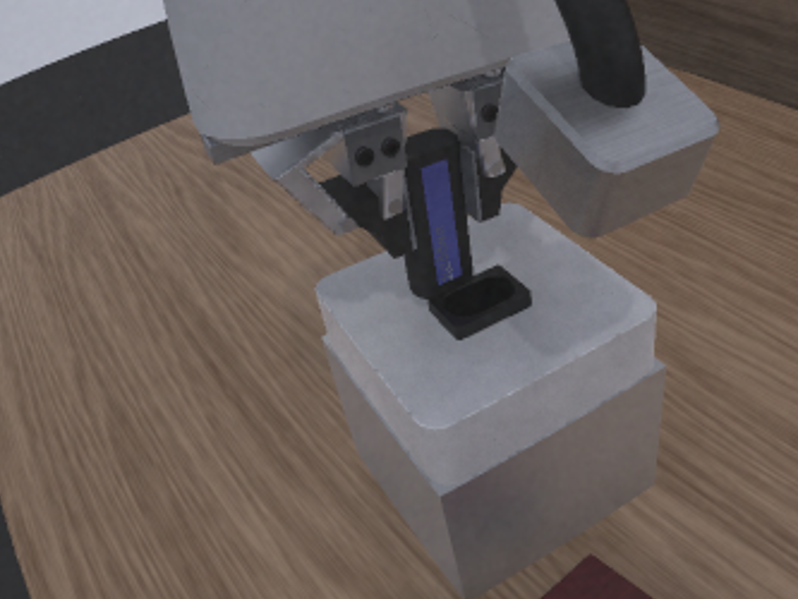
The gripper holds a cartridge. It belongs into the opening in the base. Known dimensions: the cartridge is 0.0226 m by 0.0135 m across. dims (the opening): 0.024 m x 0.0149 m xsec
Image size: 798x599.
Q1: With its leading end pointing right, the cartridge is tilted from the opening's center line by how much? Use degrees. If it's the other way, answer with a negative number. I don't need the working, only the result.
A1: 0
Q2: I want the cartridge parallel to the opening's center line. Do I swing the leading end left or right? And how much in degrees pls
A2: 0°
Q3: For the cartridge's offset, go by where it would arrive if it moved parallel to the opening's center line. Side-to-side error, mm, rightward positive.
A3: -11.8 mm
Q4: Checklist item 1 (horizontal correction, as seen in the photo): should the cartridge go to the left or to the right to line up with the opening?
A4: Right
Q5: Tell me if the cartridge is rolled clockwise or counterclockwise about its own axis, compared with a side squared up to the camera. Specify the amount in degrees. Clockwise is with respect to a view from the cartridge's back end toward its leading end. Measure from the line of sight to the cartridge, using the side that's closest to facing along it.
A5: counterclockwise, 25°
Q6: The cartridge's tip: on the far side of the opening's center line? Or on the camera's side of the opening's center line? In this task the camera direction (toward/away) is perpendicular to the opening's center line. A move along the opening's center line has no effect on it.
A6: far side
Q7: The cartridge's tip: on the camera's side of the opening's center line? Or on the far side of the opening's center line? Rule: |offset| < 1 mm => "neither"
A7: far side
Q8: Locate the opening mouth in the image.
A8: x=478, y=294
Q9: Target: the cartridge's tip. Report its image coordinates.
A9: x=442, y=282
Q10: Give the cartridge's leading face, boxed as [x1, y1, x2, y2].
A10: [412, 266, 471, 298]
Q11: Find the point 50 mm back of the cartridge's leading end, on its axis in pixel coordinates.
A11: x=423, y=153
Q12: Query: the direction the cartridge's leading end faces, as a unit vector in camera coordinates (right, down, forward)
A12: [0.05, 0.82, 0.57]
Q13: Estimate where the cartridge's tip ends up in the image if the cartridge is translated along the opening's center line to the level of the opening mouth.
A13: x=442, y=282
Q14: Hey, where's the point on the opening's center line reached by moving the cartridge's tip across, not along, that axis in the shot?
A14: x=478, y=294
